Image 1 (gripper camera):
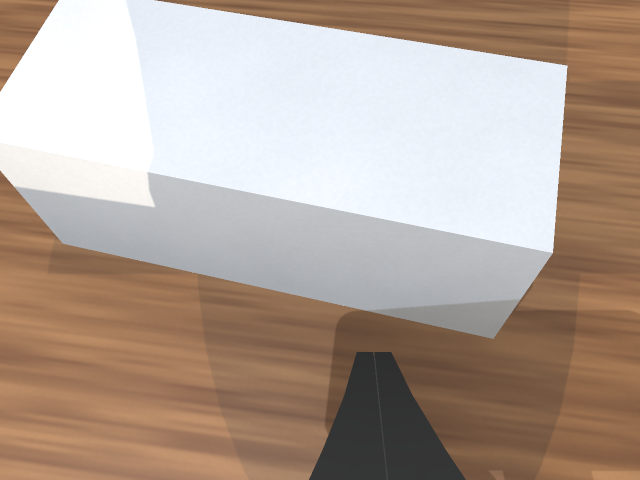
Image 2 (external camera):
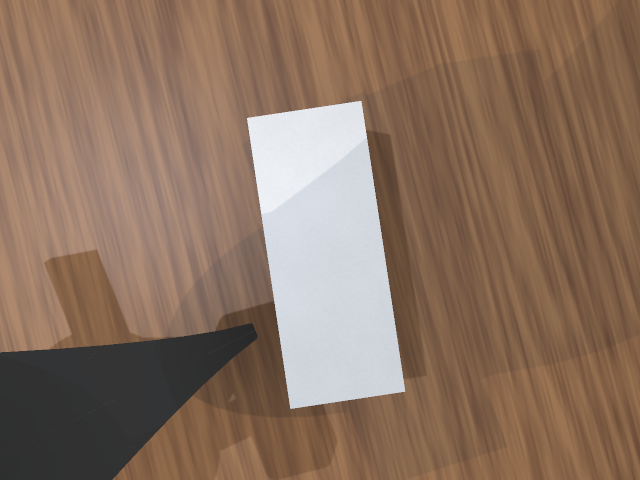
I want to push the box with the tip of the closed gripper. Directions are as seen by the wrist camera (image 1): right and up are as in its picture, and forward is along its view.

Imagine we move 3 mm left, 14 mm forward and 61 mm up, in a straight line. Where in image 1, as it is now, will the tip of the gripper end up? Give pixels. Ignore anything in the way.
(353, 64)

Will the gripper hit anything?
Yes.
